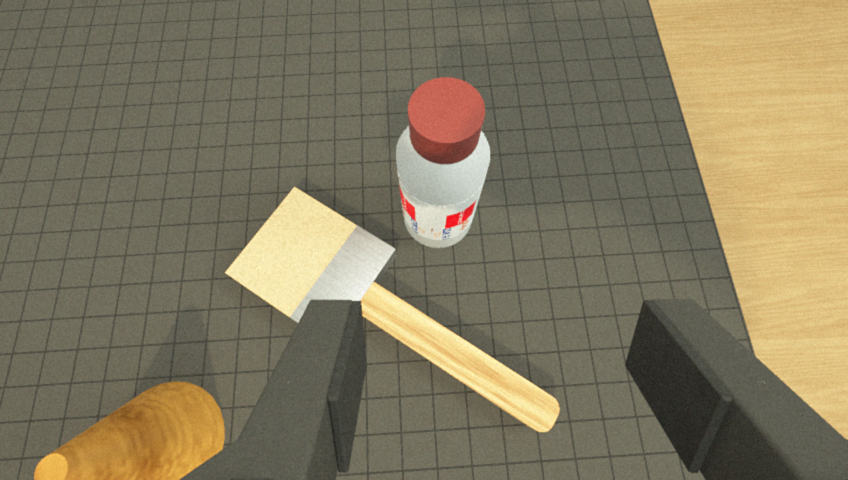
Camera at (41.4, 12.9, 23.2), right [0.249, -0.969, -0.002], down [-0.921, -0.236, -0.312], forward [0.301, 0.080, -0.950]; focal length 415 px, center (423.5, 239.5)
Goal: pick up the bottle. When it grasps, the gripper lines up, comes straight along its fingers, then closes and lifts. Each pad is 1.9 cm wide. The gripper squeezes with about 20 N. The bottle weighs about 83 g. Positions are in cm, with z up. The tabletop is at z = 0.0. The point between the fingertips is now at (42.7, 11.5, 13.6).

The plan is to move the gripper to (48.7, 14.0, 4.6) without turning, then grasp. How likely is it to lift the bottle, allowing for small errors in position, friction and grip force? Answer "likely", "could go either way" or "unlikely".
could go either way
